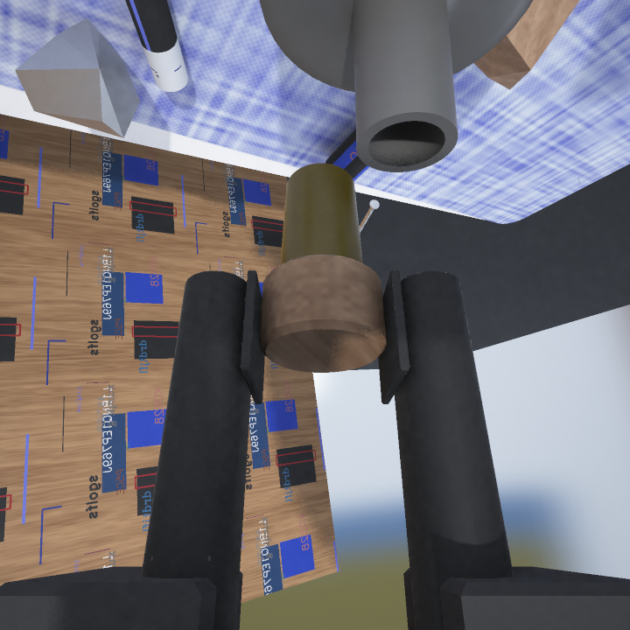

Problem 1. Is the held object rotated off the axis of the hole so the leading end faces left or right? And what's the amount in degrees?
2° left
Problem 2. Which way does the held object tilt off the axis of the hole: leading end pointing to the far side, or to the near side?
Far side
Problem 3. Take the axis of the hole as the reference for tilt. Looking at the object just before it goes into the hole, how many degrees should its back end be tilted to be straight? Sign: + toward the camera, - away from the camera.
-14°
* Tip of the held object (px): (320, 189)
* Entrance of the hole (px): (406, 145)
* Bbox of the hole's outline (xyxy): [368, 120, 445, 166]
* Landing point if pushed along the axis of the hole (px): (320, 145)
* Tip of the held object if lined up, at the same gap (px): (408, 189)
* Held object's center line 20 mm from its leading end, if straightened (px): (321, 290)
